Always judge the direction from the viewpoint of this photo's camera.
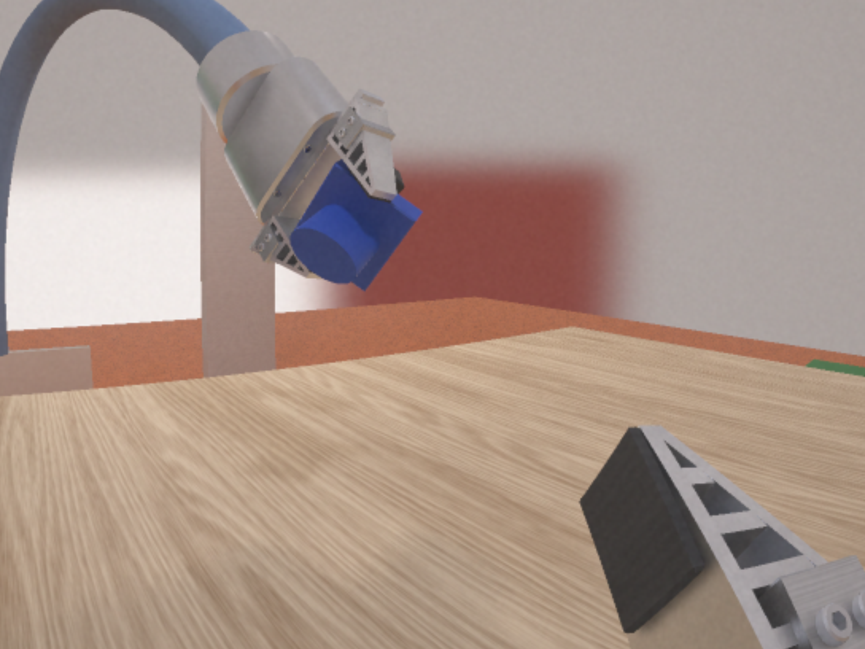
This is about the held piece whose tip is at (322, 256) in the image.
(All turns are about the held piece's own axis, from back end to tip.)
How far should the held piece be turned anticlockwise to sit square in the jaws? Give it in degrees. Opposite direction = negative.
-4
